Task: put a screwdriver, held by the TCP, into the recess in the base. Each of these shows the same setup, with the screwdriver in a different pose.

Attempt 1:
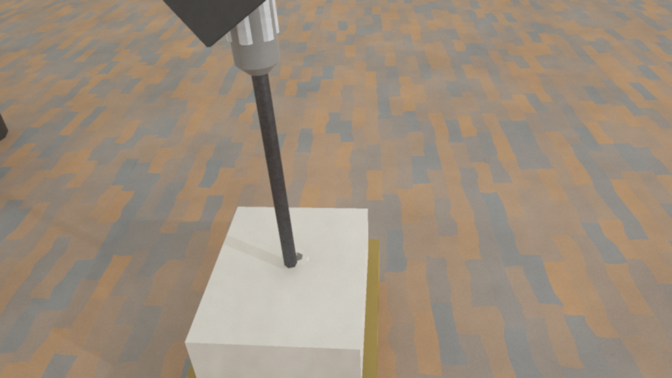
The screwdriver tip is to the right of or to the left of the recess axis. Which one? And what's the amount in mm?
2.4 mm left

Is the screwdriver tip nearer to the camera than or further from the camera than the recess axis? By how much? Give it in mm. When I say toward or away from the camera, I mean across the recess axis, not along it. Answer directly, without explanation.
3.9 mm nearer

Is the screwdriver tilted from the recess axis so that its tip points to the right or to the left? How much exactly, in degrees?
1° right
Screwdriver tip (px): (290, 264)
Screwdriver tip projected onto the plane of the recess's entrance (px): (290, 264)
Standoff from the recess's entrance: 0.2 mm

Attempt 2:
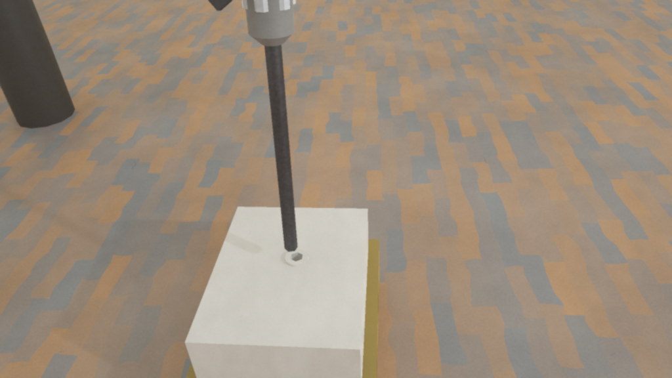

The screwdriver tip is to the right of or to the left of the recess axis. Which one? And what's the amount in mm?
1.6 mm left

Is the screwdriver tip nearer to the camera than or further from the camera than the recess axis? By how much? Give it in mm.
3.2 mm nearer

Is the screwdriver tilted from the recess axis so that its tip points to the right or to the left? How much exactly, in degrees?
2° left
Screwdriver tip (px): (291, 248)
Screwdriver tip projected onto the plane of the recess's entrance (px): (293, 263)
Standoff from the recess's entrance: 7.3 mm

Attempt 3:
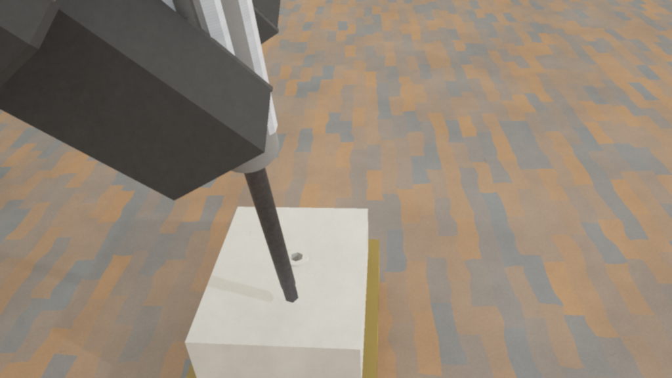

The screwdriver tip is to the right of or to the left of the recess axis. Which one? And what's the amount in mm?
3.4 mm left

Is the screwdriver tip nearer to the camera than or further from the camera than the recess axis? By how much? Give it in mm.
23.3 mm nearer

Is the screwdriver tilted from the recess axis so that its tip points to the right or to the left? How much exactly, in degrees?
3° right
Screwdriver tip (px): (291, 296)
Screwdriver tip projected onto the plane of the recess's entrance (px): (292, 305)
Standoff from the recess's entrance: 4.2 mm

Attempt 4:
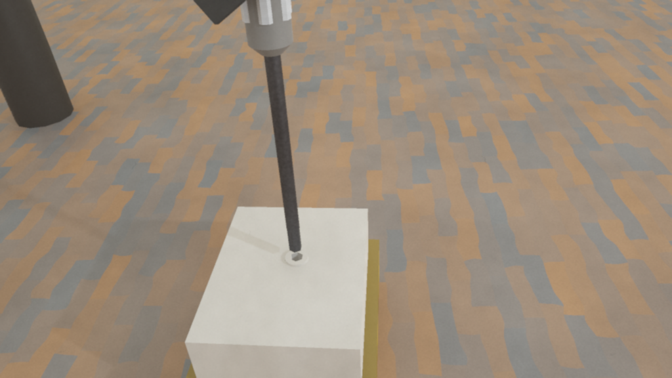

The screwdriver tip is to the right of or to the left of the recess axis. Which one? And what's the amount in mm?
0.0 mm

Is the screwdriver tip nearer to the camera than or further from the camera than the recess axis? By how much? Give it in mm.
0.0 mm

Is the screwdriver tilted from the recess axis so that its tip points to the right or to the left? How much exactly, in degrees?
0°
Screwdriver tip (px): (295, 248)
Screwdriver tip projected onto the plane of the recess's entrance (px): (296, 256)
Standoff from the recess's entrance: 3.9 mm

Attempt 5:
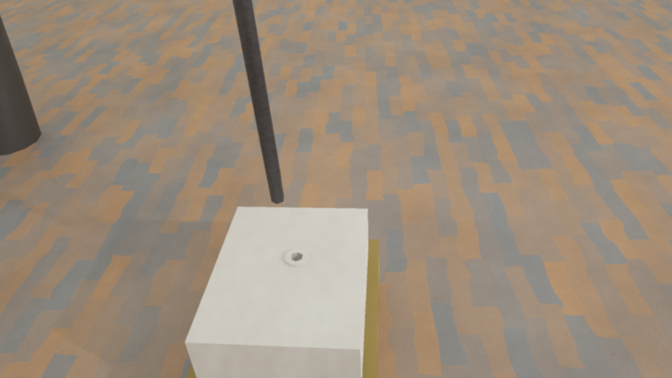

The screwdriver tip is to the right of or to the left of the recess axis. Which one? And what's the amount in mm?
3.9 mm left

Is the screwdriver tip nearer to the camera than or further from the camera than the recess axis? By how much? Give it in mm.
1.1 mm further

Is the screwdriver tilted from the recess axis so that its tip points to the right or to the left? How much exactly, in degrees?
2° right
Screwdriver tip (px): (278, 199)
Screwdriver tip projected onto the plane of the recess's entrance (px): (285, 256)
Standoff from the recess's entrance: 26.1 mm

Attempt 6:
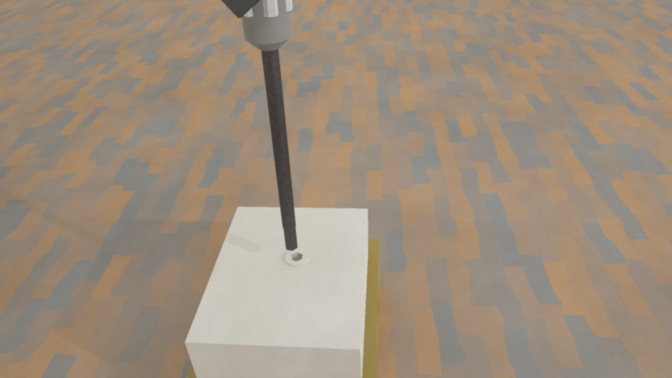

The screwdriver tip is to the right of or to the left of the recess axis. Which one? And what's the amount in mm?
1.4 mm left

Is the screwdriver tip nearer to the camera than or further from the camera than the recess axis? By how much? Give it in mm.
2.8 mm nearer

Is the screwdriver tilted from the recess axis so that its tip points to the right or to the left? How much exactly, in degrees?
1° left
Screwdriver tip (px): (291, 247)
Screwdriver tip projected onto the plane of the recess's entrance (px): (293, 262)
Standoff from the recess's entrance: 7.5 mm

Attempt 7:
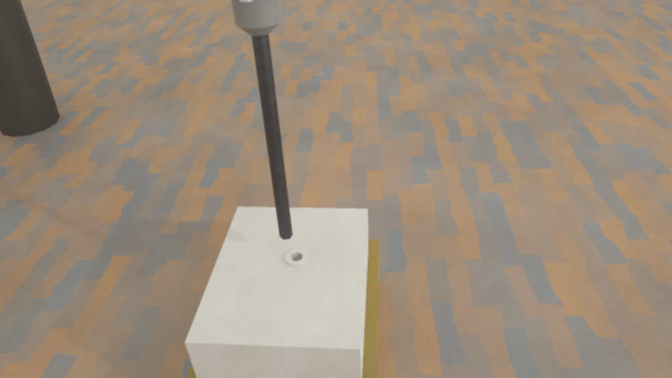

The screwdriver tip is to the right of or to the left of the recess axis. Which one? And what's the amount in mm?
2.8 mm left

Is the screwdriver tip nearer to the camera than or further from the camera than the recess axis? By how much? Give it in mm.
0.6 mm further

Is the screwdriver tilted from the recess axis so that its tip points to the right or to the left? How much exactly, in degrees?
0°
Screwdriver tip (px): (286, 236)
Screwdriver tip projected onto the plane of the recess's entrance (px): (288, 256)
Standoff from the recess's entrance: 10.0 mm
